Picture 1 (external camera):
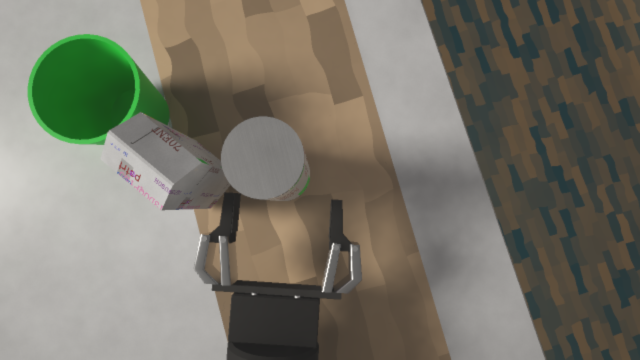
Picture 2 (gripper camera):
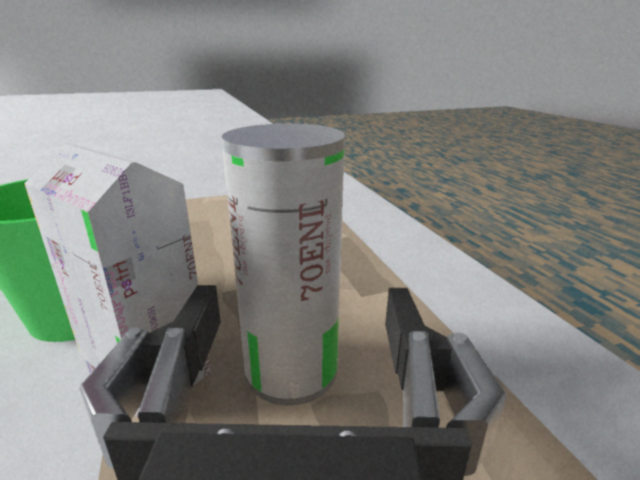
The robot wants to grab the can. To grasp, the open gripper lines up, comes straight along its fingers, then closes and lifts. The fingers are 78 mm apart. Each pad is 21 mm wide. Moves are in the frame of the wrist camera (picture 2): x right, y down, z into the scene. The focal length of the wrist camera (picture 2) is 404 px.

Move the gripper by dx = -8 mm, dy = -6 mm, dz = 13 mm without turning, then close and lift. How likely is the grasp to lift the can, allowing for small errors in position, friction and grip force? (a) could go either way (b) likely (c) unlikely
b

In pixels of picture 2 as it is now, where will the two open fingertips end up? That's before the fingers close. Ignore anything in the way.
(209, 287) and (365, 289)
